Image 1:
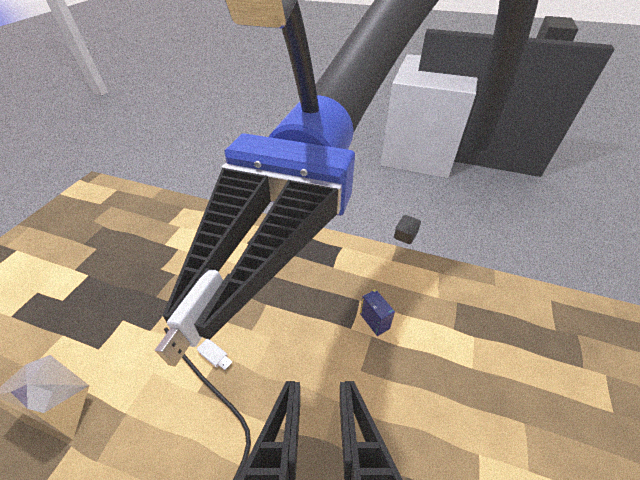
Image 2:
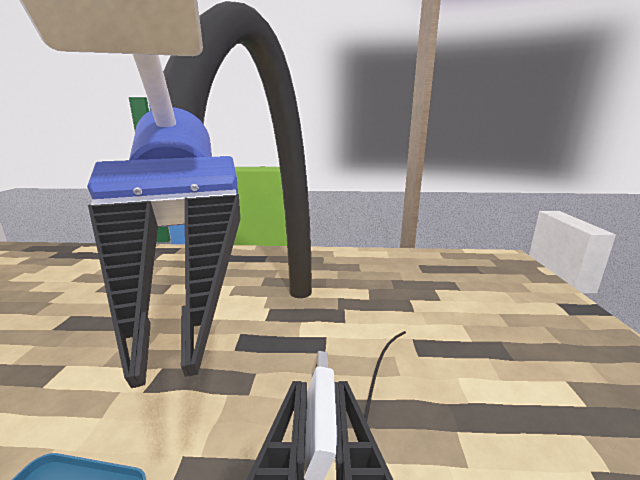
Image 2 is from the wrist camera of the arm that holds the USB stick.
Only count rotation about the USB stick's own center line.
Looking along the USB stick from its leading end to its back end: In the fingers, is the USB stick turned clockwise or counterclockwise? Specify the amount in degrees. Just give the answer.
Counterclockwise, 16°
